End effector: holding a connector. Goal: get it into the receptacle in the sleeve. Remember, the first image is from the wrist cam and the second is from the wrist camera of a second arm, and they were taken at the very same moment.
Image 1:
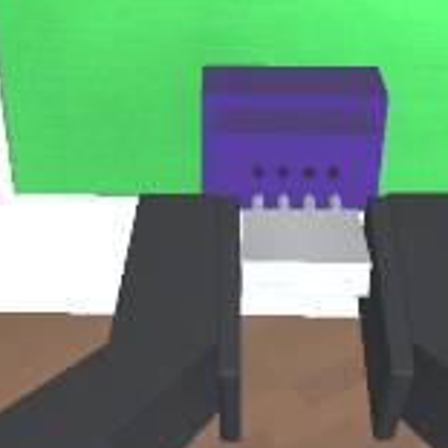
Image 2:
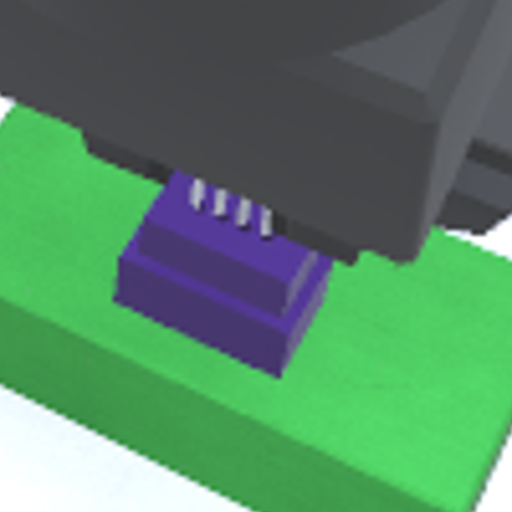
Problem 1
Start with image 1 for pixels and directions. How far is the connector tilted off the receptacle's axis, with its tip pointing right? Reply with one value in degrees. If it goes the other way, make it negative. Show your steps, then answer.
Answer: Tip at (296, 199)
20 mm back along its center line: (304, 274)
If it were straight, that would be at (306, 285)
The difference has a component of 0.6 px left
At about 8.54 px/mm, that's 0.6 / 8.54 = 0.1 mm
Its tail end leans asin(0.1 / 20) = 0° that way
Final answer: 0

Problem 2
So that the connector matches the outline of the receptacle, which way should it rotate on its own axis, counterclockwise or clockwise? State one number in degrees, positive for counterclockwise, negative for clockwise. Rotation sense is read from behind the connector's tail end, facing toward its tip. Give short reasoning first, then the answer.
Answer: Across its tip, its midline runs from (253, 199) to (339, 199)
Matched to the receptacle, that would run from (253, 198) to (339, 200)
So it's rolled about 1° counterclockwise
Final answer: -1

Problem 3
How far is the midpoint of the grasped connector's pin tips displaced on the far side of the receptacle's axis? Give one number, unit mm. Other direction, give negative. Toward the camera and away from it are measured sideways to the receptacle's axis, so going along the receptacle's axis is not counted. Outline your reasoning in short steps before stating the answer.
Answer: Image 1: tip at (296, 199), receptacle at (295, 173)
Image 2: tip at (230, 217), receptacle at (233, 221)
Let g be the gap along the axis, d the offset away from image 1's camera, and s the offset to the right in image 1
s ≈ -0.3 mm
In image 1 it looks 3.6 mm out along the axis: 0.48 g + 0.88 d = 3.6
In image 2 it looks 0.4 mm out along the axis: 0.64 g - 0.77 d - 0.1 s = 0.4
Solving: g = 3.3 mm, d = 2.3 mm
Final answer: 2.3

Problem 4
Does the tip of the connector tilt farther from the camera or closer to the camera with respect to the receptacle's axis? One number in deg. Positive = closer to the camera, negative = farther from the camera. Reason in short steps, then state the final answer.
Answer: If it were straight, the connector would be seen about 31° from end-on
It's seen about 26° from end-on
Its tail end leans 31 - 26 = 5° closer to the camera, so its tip points farther from the camera
Final answer: -5

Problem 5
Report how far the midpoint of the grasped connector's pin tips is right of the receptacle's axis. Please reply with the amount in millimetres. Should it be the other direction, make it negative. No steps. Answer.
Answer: -0.3
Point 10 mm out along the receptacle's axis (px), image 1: (299, 210)
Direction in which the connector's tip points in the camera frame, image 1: [0.02, -0.46, 0.89]
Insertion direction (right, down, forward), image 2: [0.02, 0.70, 0.71]
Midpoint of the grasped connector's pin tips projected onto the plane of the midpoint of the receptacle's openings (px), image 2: (227, 232)
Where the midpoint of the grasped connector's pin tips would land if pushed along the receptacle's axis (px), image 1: (294, 187)

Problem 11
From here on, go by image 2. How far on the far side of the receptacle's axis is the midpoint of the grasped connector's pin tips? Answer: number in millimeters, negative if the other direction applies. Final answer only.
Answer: -2.2

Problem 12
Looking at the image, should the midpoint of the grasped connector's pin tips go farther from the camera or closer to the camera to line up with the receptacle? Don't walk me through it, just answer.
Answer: Farther
